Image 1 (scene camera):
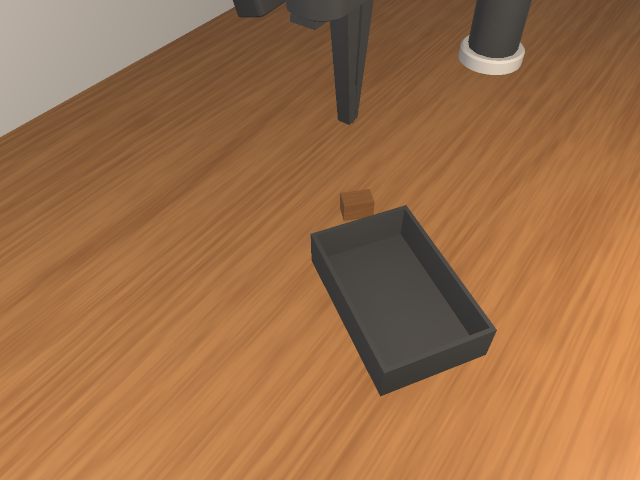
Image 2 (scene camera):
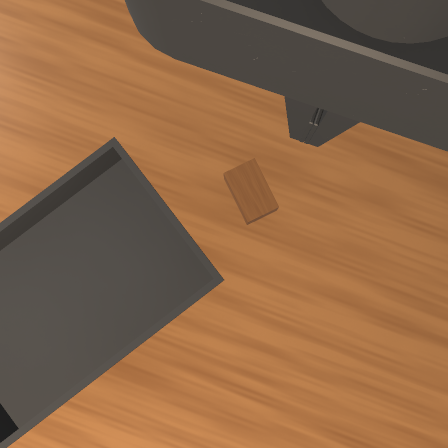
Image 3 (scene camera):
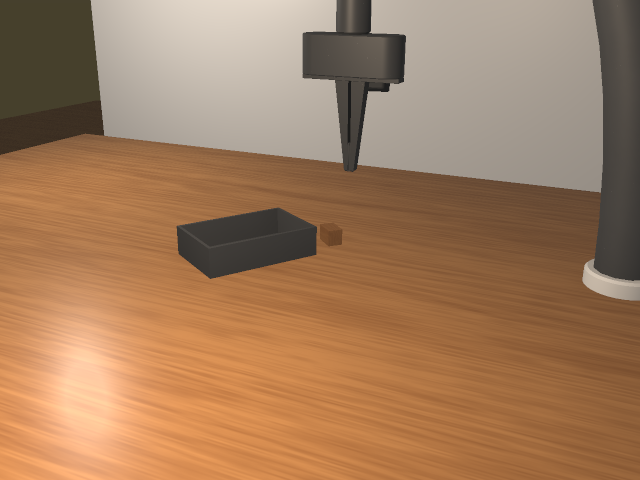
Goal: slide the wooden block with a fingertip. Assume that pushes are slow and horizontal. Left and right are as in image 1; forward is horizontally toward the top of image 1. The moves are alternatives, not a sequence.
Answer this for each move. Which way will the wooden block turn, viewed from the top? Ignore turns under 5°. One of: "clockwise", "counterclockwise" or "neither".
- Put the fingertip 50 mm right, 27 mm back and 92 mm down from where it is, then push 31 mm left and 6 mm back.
clockwise
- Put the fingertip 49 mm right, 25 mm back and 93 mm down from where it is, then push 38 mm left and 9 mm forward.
counterclockwise
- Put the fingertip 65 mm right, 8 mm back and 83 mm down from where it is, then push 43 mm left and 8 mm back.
counterclockwise
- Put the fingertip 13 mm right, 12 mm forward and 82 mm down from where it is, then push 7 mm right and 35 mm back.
clockwise
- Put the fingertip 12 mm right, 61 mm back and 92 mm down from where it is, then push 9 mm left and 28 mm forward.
clockwise
